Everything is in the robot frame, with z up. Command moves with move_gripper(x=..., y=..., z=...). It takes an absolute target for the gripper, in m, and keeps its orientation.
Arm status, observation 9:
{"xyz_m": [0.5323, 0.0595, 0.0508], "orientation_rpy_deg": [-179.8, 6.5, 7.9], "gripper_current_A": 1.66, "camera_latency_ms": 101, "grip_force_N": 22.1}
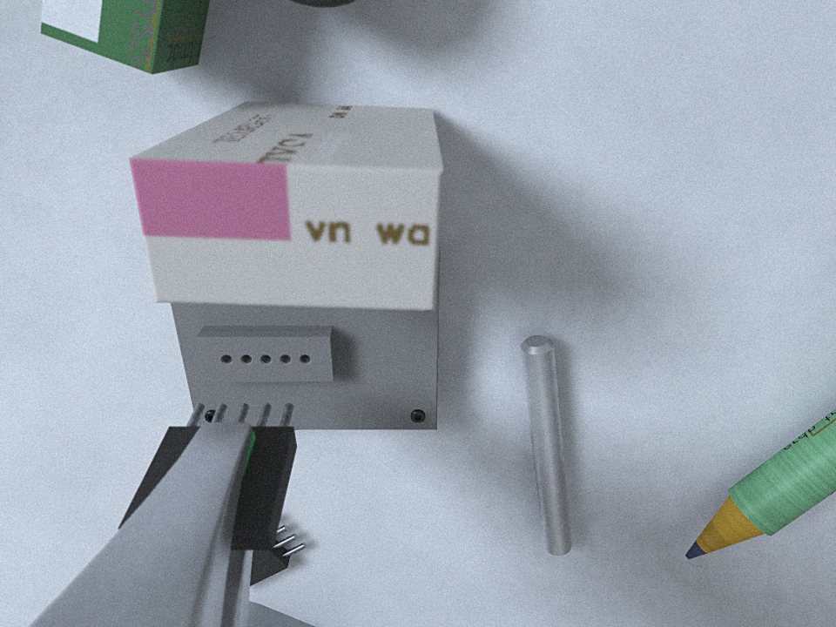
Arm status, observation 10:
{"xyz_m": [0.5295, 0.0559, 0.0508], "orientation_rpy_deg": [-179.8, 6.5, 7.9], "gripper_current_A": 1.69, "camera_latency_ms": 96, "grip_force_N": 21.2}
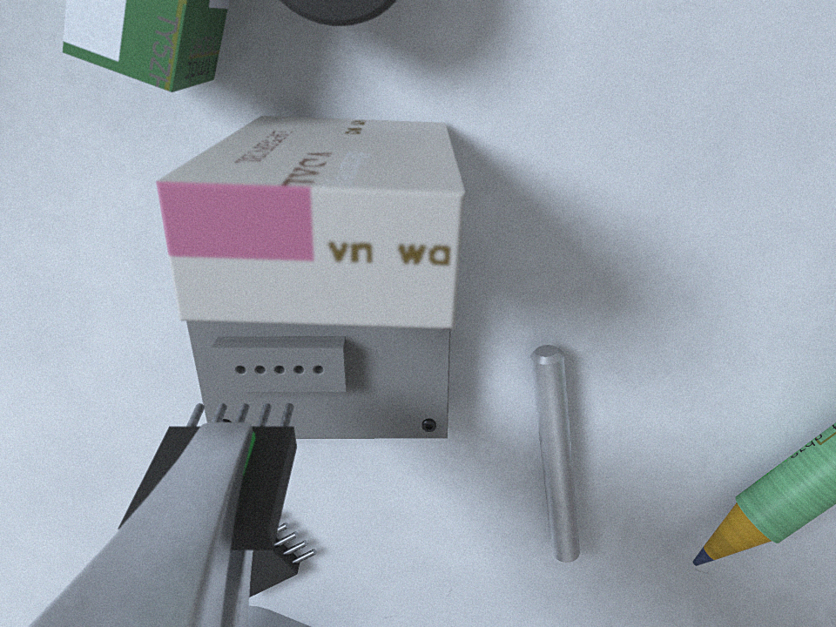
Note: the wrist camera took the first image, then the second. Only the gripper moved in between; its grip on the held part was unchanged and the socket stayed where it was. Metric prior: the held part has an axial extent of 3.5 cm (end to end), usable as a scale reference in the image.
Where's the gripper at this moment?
[0.5295, 0.0559, 0.0508]
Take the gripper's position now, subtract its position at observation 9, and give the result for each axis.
[-0.0028, -0.0036, 0.0000]
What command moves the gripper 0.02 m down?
move_gripper(x=0.5295, y=0.0559, z=0.0308)
